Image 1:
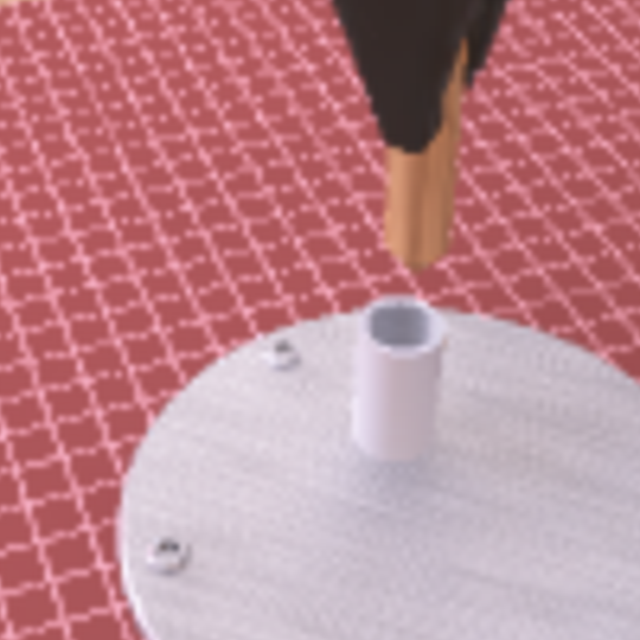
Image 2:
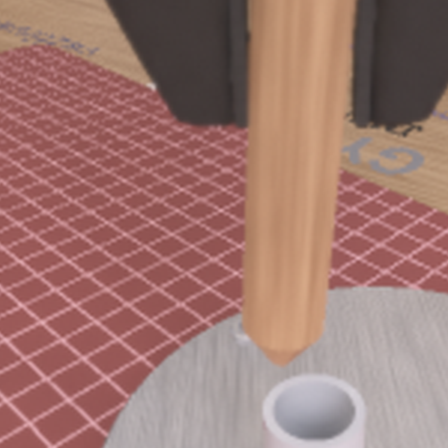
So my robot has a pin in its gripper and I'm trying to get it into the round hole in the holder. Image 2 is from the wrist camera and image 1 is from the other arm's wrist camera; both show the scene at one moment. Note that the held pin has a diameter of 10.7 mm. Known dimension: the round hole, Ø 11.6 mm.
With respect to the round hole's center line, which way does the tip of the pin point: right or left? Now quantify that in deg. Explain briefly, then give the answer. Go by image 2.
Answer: Tip at [280, 360]
30 mm back along its center line: [293, 162]
If it were straight, that would be at [276, 162]
The difference has a component of 16.7 px right
At about 8.7 px/mm, that's 16.7 / 8.7 = 1.9 mm
Its rear end leans asin(1.9 / 30) = 4° that way, so its tip points left
=> Left, 4°

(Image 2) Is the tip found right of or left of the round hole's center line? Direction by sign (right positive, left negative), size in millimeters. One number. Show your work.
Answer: Tip at [280, 360], round hole at [314, 409]
Gap along the axis ≈ 8.9 mm
Pushed straight in, it lands at [281, 409]
Its miss has a component of 32.3 px left
Scale that way ≈ 7.11 px/mm
Offset = 32.3 / 7.11 = 4.5 mm
=> -4.5
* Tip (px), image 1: [415, 268]
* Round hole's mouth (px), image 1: [401, 325]
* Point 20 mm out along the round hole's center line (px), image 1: [409, 231]
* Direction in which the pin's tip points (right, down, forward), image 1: [0.03, 0.73, 0.68]
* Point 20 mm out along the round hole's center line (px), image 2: [315, 295]
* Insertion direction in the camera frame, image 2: [0.00, 0.86, 0.51]
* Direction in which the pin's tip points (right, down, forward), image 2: [-0.06, 0.86, 0.51]
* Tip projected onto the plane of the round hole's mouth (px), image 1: [412, 309]
